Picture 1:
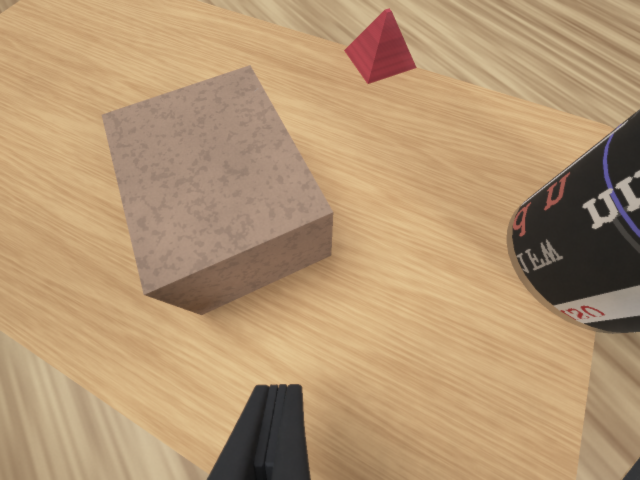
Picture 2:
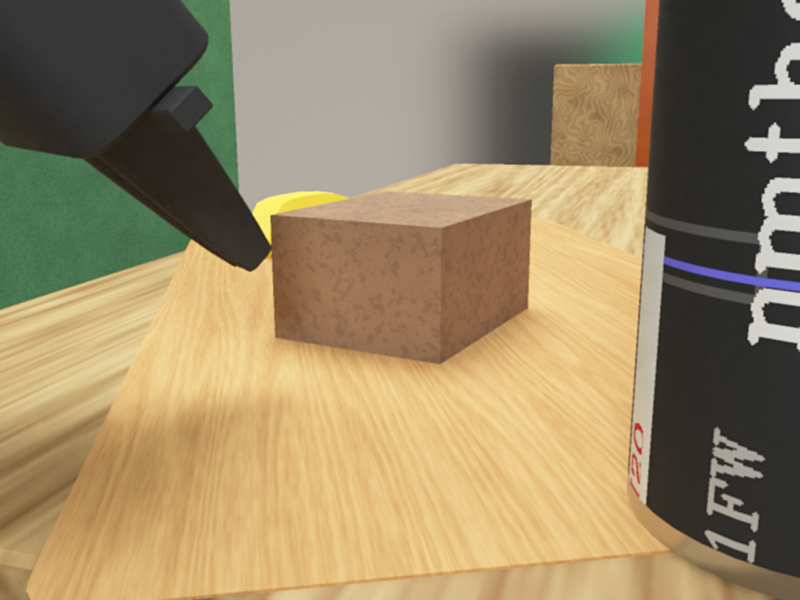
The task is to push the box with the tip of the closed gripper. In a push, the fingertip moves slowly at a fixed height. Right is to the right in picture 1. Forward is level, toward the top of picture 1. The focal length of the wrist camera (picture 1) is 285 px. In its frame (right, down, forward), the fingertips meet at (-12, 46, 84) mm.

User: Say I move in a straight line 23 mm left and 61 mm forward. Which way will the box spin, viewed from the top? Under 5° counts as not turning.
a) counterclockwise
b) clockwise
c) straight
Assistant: c
